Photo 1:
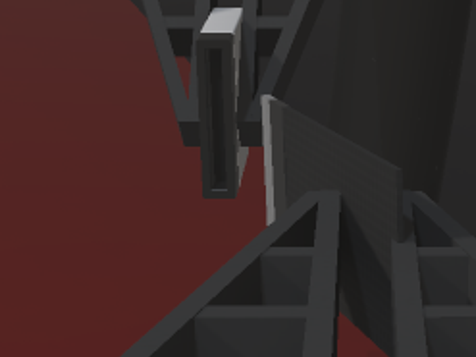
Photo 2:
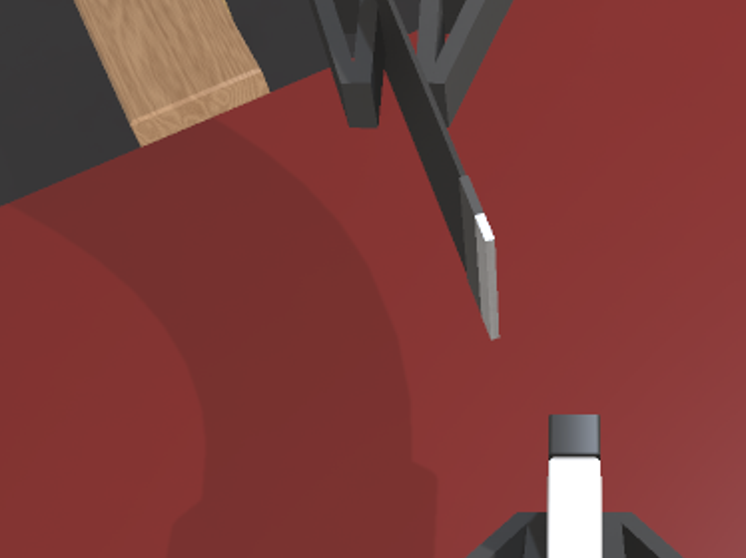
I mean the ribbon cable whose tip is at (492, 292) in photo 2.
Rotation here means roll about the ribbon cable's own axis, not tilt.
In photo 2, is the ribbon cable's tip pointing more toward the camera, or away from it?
toward
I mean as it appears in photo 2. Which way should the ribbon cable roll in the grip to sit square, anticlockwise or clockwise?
anticlockwise
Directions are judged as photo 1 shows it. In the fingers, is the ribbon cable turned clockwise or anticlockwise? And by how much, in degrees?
2° anticlockwise
